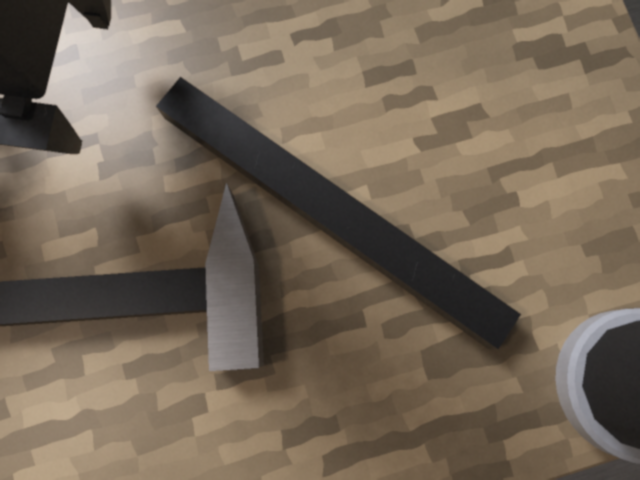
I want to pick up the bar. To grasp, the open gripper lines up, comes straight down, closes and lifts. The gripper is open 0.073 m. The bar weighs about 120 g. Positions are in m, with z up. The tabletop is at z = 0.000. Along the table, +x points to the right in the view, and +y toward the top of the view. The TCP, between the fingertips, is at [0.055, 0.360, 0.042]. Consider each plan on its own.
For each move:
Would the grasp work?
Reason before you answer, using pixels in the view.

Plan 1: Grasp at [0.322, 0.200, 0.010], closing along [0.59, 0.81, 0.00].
Open fingertips: [491, 398] and [555, 300]
Their height above the table: 0.010 m
Way in: clear.
Between the pads: nothing. They close 0.010 m to the side of it.
Answer: No.

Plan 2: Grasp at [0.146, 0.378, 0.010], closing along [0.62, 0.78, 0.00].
Open fingertips: [209, 119] and [278, 40]
Their height above the table: 0.010 m
Way in: a finger hits the bar at [198, 110].
Answer: No.

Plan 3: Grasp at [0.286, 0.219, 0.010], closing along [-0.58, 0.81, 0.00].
Open fingertips: [427, 270] and [501, 367]
Their height above the table: 0.010 m
Way in: a finger hits the bar at [434, 262].
Answer: No.
